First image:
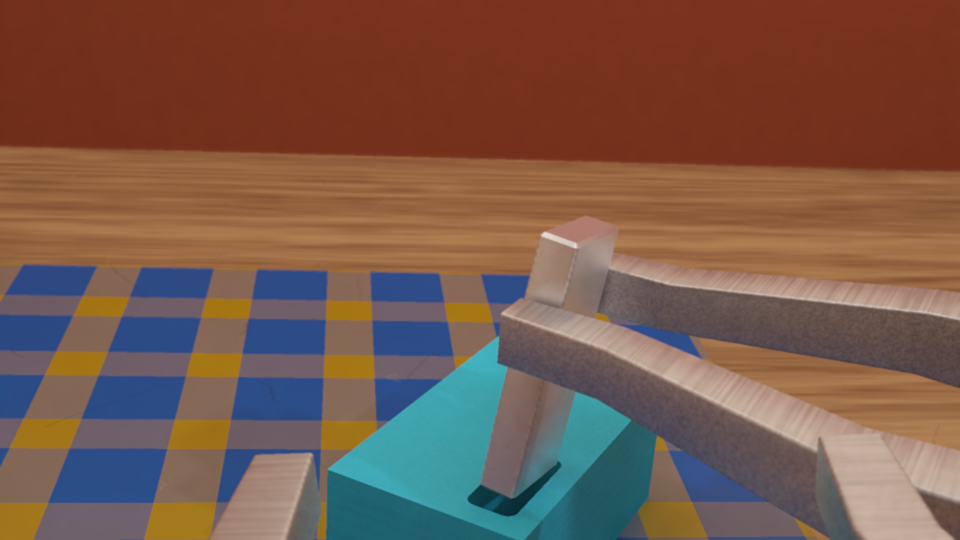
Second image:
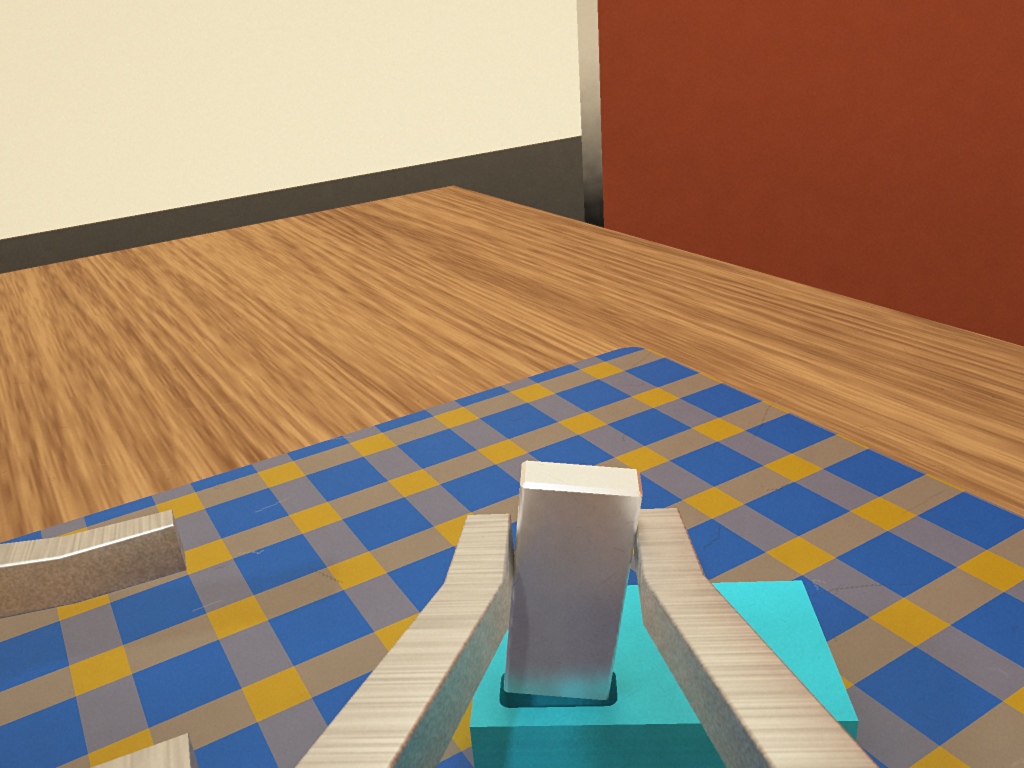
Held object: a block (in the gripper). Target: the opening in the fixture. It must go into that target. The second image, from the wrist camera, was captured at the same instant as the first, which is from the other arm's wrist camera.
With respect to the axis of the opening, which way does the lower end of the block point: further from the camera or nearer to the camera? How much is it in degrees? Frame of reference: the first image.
5° nearer
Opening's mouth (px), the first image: [515, 481]
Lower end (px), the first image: [518, 475]
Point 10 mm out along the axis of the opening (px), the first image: [519, 439]
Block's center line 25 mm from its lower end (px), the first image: [546, 365]
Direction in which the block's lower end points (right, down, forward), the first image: [-0.21, 0.93, 0.31]
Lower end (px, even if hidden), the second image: [555, 683]
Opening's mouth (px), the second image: [558, 687]
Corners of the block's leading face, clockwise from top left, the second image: [508, 667], [603, 674], [604, 699], [506, 691]
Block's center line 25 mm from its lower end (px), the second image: [566, 595]
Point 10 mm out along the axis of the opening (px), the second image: [555, 650]
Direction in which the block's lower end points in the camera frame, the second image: [-0.06, 0.86, 0.50]
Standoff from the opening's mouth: 1.8 mm
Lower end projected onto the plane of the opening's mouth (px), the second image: [556, 689]
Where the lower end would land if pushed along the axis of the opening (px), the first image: [517, 483]
